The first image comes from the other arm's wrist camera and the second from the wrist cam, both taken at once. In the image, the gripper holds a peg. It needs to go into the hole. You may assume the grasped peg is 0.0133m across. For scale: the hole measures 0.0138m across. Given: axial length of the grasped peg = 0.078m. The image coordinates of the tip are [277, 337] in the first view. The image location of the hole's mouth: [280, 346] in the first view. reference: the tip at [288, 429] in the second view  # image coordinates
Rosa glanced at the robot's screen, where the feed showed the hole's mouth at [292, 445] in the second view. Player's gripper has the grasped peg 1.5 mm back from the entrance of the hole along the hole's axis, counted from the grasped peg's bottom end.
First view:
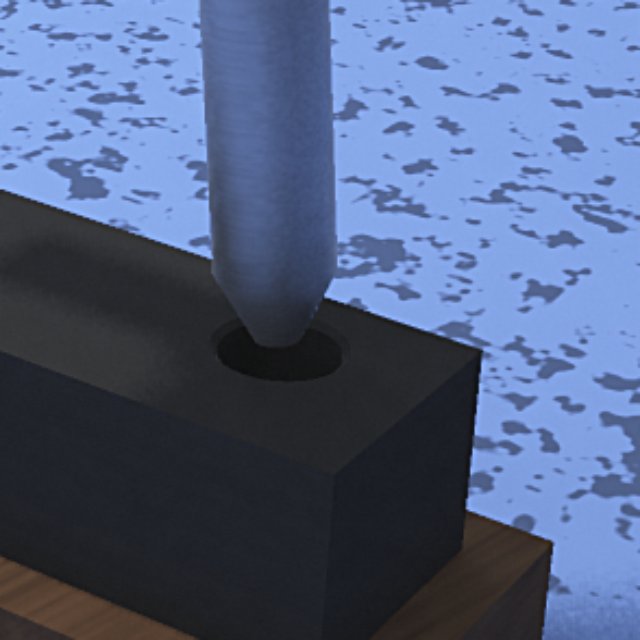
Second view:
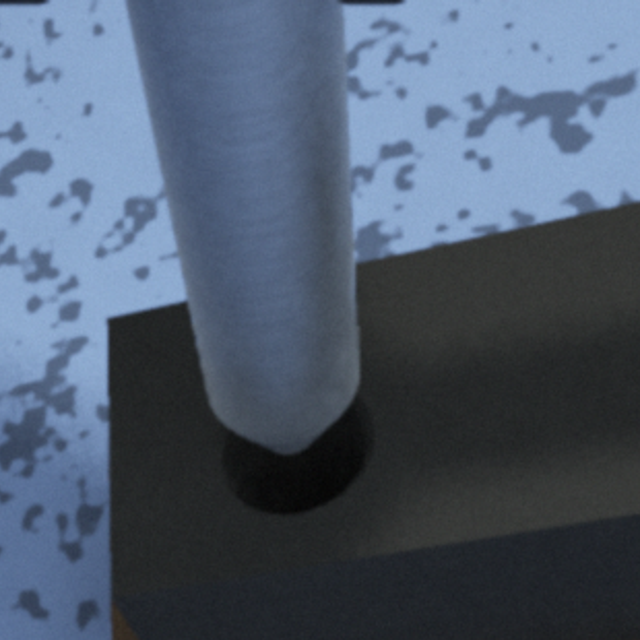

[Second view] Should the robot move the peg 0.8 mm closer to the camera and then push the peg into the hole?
Not yet. Tilt the peg's top 6° left, pivoting on its tip. Then make that move, and guide it straight in.
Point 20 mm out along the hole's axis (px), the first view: [291, 178]
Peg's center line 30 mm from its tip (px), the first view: [267, 73]
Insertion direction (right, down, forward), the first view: [-0.06, 0.91, 0.41]
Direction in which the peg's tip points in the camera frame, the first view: [0.04, 0.93, 0.36]
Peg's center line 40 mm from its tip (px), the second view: [245, 83]
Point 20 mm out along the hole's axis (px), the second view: [247, 310]
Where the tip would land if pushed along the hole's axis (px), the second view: [291, 438]
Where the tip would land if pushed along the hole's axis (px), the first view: [276, 349]
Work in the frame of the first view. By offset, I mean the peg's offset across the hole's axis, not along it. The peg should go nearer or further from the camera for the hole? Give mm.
Further, 0.7 mm.
